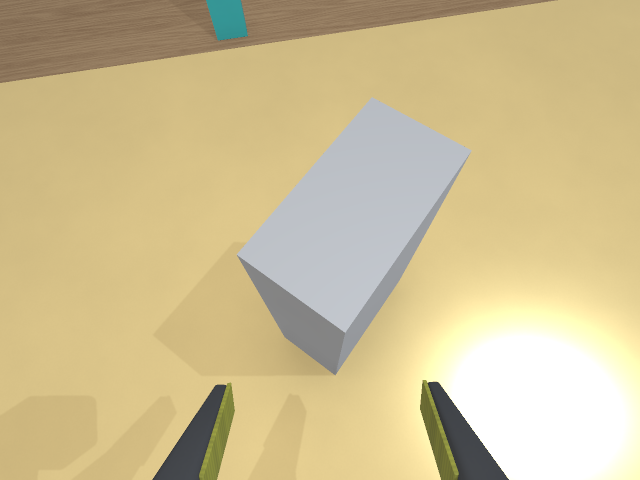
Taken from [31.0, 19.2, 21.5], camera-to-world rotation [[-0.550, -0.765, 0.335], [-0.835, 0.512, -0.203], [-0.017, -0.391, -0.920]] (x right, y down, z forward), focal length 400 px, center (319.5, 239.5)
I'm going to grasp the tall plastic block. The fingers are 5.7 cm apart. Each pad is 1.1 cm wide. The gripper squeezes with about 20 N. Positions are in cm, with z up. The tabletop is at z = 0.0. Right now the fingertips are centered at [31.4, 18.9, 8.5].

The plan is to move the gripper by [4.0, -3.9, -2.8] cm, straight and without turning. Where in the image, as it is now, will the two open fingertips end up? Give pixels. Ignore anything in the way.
[283, 259] and [419, 256]

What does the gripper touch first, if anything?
The tall plastic block
